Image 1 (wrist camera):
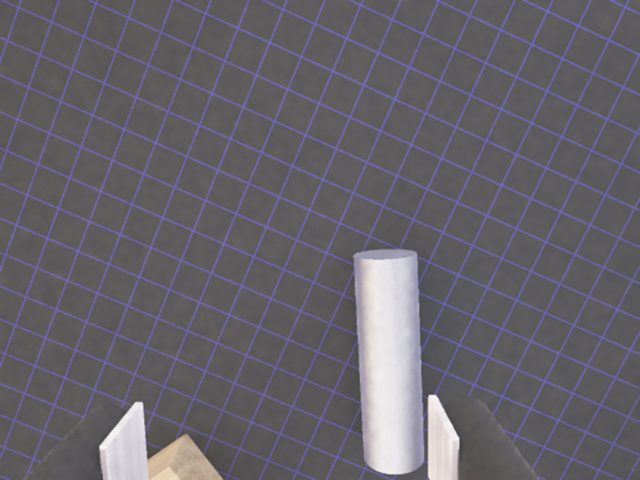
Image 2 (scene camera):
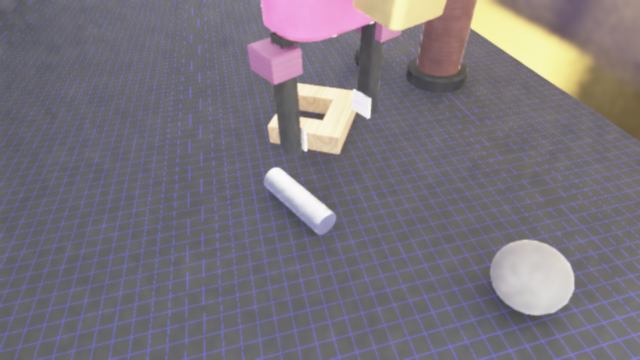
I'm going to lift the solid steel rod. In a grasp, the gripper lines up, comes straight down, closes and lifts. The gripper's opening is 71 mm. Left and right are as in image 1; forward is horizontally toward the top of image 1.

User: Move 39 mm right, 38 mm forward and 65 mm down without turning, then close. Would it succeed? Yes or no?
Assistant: No

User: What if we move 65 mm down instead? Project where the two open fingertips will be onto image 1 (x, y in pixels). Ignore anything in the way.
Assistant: (205, 351) and (391, 346)

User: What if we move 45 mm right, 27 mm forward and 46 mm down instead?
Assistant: (323, 294) and (533, 289)

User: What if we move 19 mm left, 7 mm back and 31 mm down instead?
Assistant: (123, 409) and (347, 404)
